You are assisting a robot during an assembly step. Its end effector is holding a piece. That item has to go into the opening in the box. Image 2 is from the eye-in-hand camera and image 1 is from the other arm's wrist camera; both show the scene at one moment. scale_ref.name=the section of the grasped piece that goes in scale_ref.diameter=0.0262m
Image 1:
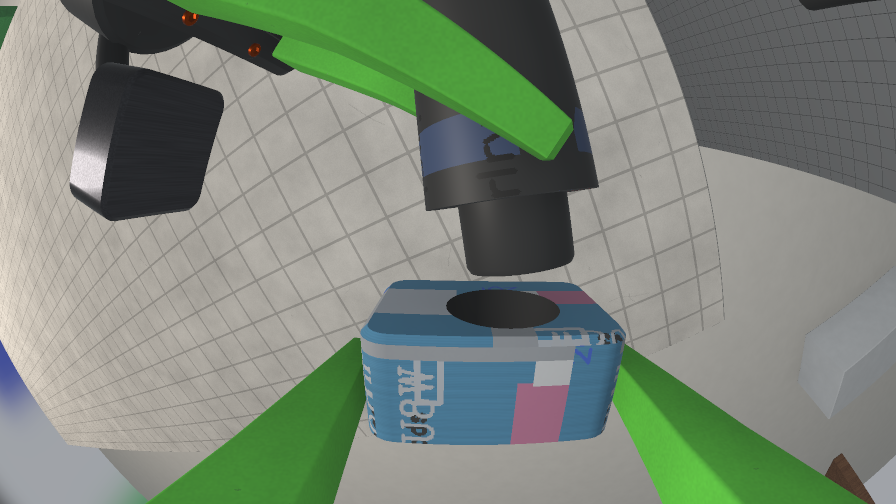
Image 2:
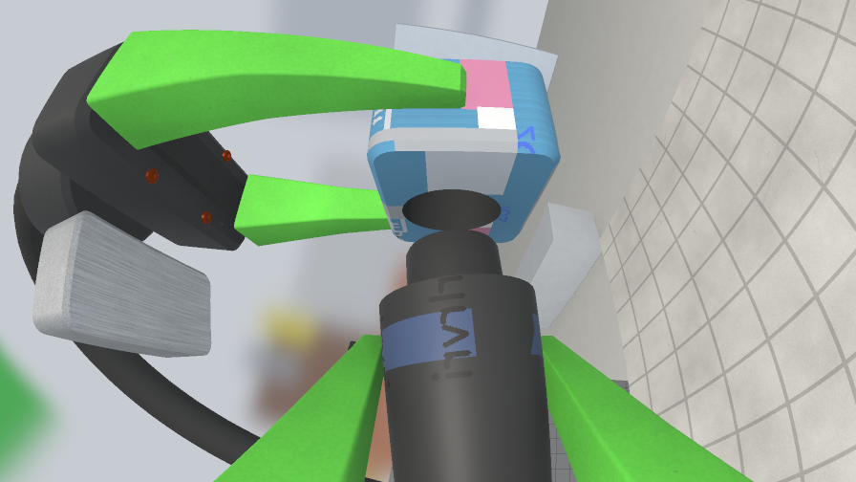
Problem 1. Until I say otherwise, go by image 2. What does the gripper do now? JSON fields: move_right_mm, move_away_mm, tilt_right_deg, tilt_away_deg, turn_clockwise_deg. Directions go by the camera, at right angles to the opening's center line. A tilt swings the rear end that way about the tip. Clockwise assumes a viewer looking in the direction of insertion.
{"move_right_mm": -0.1, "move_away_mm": -3.9, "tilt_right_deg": -6, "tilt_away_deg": 9, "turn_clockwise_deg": 0}
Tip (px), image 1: (521, 264)
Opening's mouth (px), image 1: (503, 306)
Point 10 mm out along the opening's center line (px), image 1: (505, 266)
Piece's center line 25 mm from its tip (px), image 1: (506, 161)
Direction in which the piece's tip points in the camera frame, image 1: [0.15, 0.98, 0.10]
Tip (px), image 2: (452, 252)
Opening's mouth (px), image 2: (451, 212)
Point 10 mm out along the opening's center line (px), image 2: (451, 246)
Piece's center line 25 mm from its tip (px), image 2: (460, 338)
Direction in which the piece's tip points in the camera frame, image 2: [-0.06, -0.87, 0.49]
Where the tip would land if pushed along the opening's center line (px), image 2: (451, 218)
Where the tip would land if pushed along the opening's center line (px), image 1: (518, 306)
